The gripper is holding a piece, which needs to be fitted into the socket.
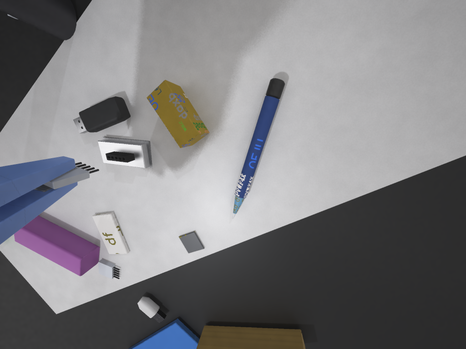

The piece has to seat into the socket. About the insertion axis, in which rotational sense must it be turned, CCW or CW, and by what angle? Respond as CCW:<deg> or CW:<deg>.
CCW:14
